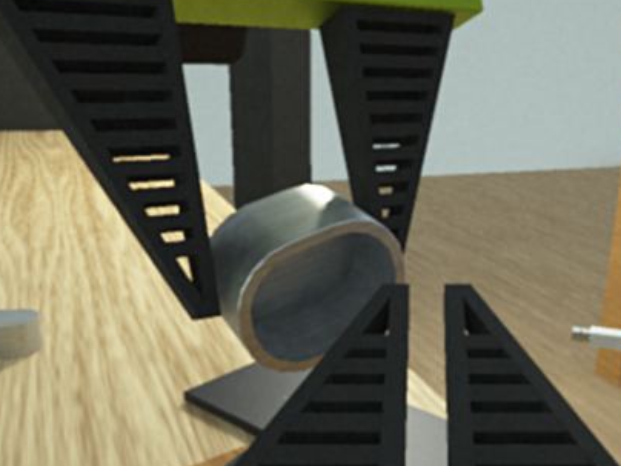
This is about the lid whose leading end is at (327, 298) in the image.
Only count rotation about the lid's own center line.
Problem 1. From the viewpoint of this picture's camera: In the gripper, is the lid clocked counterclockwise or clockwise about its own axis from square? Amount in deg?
17 deg counterclockwise

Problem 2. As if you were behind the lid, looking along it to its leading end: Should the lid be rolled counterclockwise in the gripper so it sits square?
yes

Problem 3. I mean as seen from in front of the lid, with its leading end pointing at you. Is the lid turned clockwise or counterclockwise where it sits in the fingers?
counterclockwise
